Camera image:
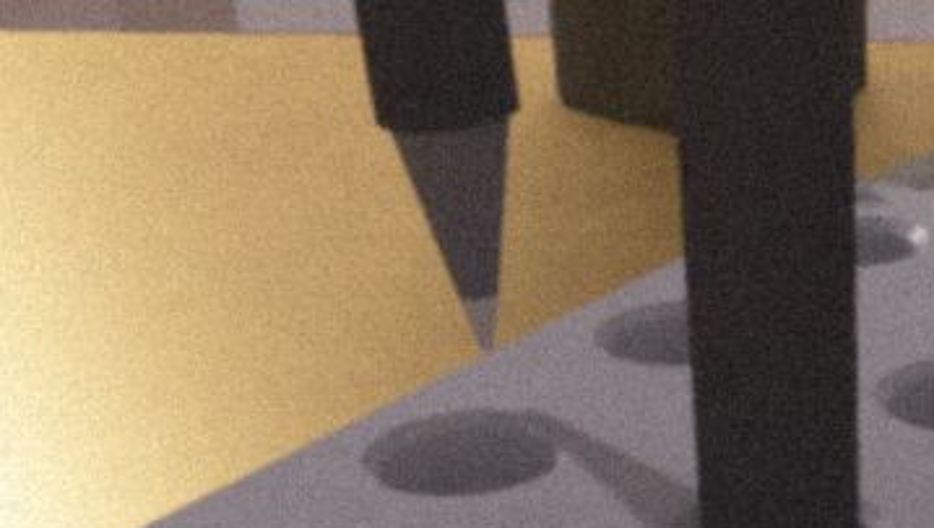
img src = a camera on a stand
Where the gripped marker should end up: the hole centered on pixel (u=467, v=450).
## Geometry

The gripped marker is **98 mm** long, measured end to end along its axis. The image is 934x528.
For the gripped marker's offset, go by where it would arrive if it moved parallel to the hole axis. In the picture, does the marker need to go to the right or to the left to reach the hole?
It needs to go to the left.
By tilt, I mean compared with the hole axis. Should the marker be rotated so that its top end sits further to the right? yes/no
yes
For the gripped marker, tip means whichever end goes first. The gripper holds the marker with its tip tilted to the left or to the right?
The tip is tilted to the right.
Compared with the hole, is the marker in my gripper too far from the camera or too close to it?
It's too far from the camera.
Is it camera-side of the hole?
No.
